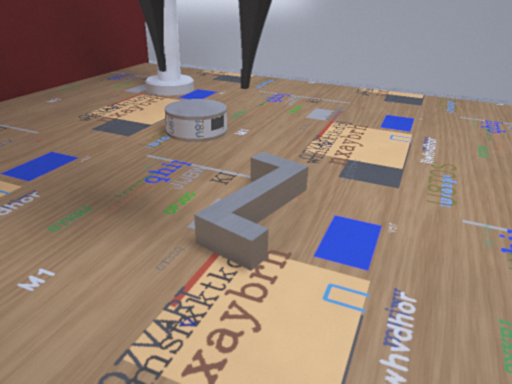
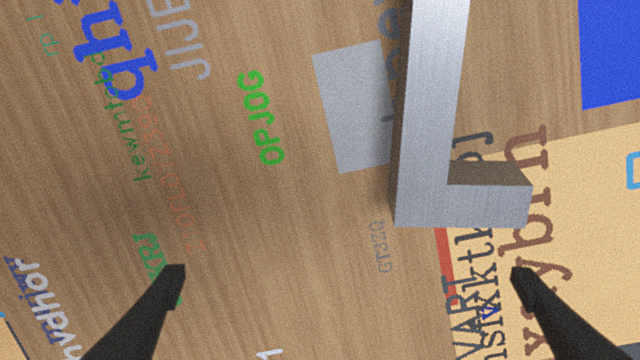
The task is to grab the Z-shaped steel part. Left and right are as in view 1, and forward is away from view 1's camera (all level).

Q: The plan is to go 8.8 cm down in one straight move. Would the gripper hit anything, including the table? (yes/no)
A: no
